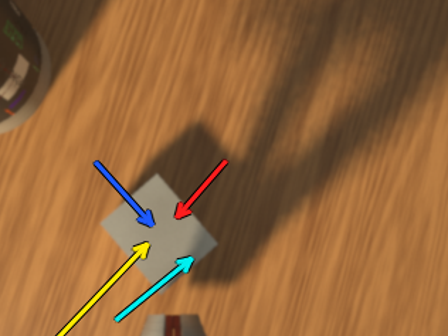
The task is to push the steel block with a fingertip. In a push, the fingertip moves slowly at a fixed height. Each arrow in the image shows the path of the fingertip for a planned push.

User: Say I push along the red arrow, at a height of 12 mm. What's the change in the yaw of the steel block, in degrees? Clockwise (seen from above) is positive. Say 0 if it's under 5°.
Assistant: 0
